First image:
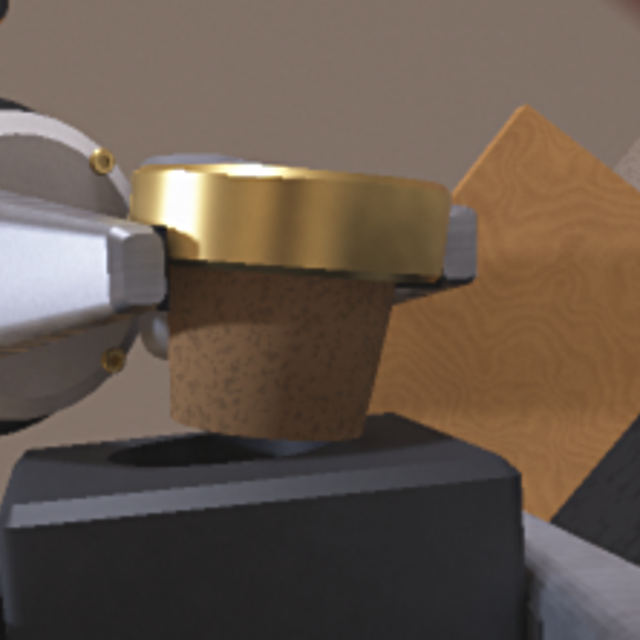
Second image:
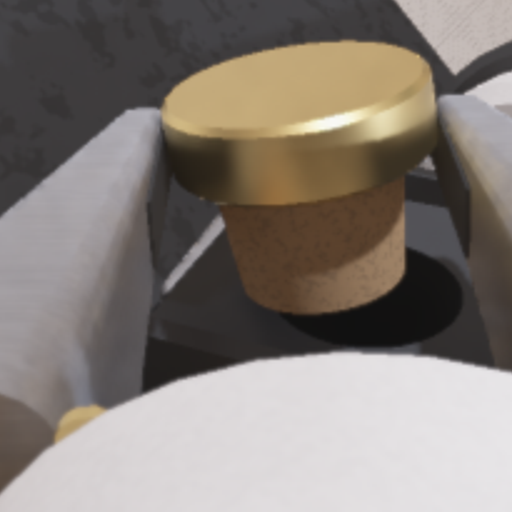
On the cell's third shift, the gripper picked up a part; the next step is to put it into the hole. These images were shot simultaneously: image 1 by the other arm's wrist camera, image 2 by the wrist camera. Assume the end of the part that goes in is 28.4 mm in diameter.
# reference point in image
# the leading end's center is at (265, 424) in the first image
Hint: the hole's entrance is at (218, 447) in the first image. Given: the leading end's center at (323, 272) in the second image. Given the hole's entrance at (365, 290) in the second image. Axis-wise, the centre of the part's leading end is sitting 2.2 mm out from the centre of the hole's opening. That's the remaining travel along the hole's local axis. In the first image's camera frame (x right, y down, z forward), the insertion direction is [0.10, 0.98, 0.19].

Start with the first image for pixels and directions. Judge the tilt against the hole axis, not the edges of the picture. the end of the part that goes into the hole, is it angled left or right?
left
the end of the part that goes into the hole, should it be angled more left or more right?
right
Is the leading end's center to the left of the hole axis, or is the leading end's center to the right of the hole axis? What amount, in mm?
6.3 mm right
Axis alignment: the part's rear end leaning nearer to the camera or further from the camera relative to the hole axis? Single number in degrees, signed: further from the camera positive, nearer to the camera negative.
-1.1
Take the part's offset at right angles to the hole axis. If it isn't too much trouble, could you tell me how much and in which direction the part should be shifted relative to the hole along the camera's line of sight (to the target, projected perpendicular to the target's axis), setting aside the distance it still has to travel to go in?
1.8 mm toward the camera
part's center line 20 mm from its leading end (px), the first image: (281, 269)
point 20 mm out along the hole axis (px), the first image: (205, 292)
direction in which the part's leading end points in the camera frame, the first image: [-0.07, 0.97, 0.23]
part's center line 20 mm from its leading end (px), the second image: (303, 152)
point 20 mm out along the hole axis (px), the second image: (367, 175)
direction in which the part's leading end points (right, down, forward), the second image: [0.18, 0.94, 0.29]
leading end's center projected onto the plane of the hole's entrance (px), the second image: (323, 284)
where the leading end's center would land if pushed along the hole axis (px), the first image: (267, 441)
